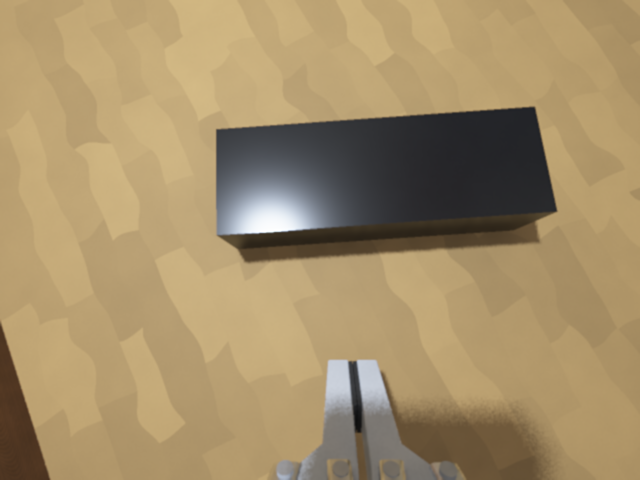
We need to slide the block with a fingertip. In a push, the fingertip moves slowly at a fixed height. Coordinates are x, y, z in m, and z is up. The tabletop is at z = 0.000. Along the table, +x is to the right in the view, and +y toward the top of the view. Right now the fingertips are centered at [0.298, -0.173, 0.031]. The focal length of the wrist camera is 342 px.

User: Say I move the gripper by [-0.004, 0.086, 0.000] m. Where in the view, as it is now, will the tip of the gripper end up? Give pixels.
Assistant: [340, 178]

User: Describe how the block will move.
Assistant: It slides, and turns clockwise by about 20° (seen from above).

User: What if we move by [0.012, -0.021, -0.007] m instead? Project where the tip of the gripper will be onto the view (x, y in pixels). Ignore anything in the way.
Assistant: [379, 421]

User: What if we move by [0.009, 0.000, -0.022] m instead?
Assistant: [367, 365]
